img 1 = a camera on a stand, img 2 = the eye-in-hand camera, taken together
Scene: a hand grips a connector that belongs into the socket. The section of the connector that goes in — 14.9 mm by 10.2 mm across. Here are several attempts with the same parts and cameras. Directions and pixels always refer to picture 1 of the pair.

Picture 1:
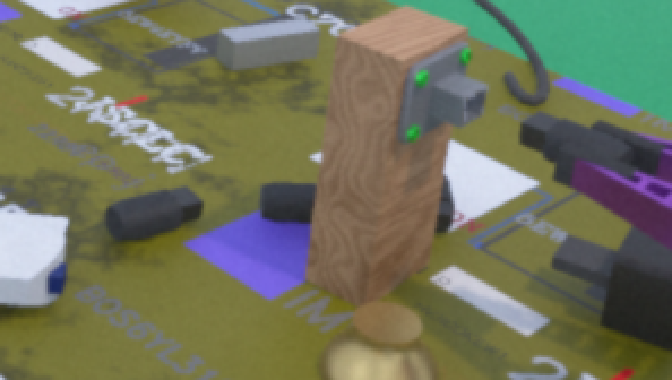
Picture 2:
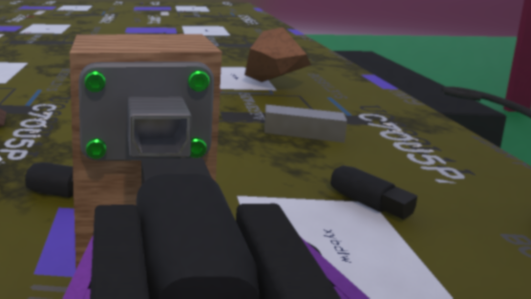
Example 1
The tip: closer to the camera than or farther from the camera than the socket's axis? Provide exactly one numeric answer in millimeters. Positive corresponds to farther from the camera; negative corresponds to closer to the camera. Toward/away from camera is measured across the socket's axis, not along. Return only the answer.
0.0
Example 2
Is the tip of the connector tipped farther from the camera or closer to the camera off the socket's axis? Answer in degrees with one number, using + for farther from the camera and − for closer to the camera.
0
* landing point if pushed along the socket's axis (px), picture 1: [474, 106]
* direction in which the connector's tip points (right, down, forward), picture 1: [-0.80, -0.29, 0.52]
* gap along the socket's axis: 23.7 mm

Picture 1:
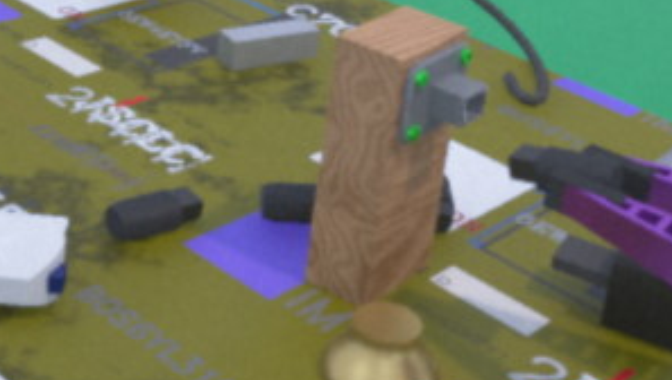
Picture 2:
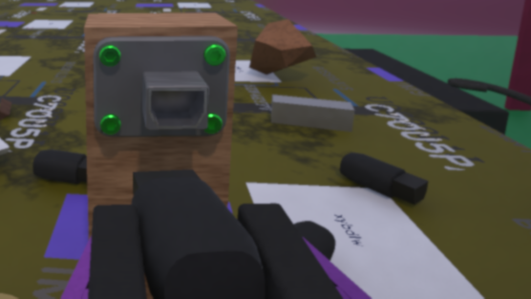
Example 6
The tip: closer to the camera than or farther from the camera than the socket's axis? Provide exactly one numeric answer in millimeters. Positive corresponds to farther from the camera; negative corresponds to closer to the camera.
-0.7
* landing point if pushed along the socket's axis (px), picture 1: [461, 139]
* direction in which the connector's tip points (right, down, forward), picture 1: [-0.86, -0.11, 0.51]
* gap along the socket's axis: 24.4 mm

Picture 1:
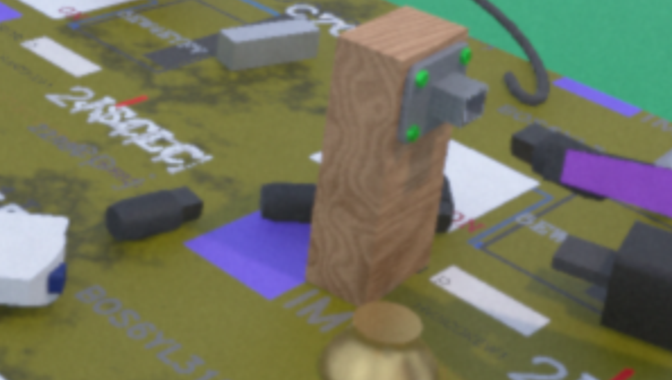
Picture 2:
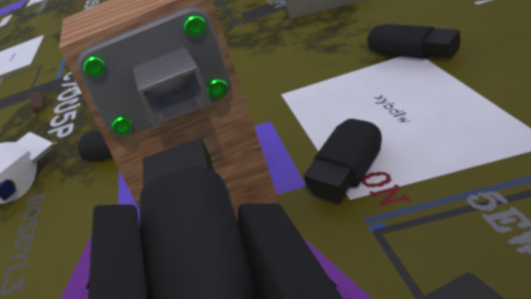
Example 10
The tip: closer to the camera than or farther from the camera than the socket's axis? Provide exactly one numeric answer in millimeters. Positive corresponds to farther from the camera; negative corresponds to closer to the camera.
-3.2
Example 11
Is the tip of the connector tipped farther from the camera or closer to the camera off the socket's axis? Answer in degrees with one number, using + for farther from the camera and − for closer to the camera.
7
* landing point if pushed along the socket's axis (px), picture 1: [466, 117]
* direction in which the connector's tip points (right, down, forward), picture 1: [-0.72, -0.31, 0.62]
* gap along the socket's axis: 24.1 mm

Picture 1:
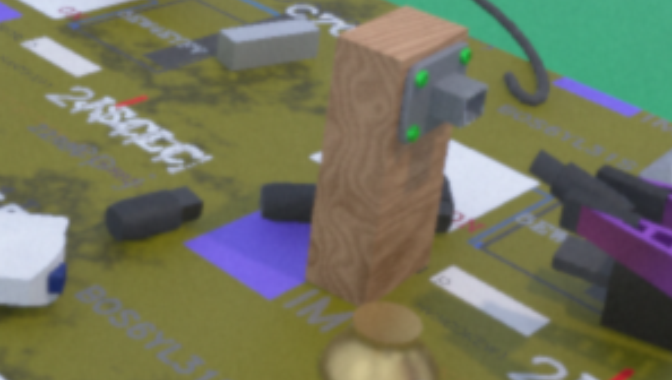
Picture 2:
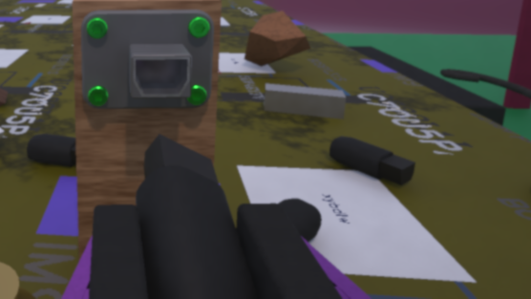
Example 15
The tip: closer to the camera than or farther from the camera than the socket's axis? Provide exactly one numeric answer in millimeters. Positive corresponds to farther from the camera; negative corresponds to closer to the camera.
4.9
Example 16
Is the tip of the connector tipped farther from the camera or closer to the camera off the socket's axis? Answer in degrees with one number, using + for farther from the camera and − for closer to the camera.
-6
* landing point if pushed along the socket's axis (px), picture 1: [469, 133]
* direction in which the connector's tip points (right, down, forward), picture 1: [-0.75, -0.49, 0.44]
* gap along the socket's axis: 30.6 mm

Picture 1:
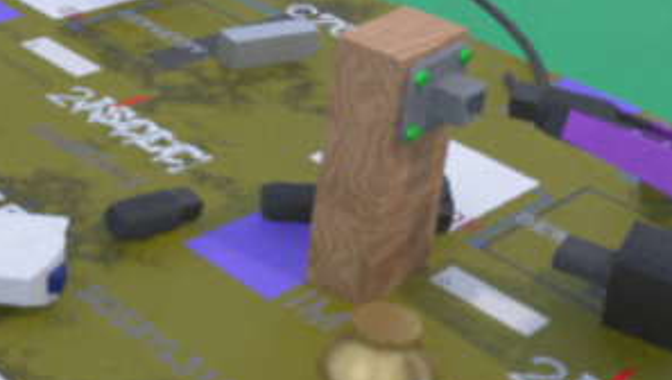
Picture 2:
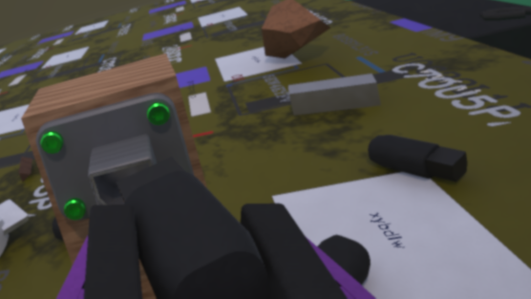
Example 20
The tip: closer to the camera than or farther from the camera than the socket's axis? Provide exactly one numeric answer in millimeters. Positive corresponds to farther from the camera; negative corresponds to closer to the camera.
4.6
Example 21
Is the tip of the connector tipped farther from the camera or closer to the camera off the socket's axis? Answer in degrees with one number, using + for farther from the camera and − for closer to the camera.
-11
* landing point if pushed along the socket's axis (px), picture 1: [486, 89]
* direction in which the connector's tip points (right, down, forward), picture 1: [-0.92, -0.20, 0.34]
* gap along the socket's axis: 12.1 mm

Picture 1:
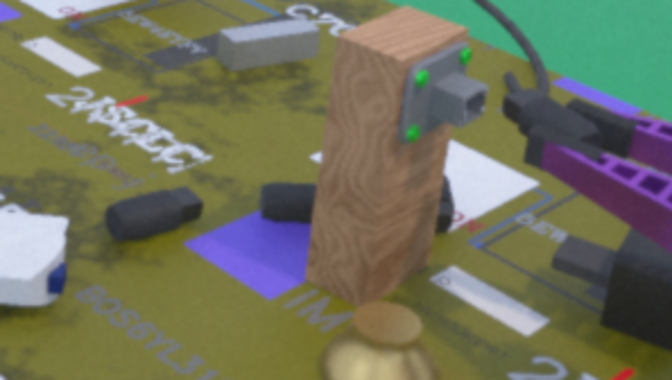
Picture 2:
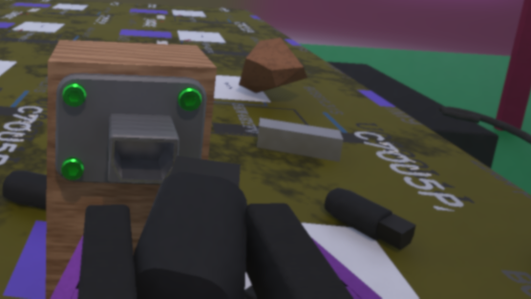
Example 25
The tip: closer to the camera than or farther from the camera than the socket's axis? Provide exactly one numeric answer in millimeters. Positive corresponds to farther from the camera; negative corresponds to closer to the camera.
12.6
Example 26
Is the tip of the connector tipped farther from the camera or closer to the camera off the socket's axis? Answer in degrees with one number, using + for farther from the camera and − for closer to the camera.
16
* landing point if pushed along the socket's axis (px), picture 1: [493, 93]
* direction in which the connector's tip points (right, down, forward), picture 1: [-0.58, -0.35, 0.74]
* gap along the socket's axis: 10.1 mm
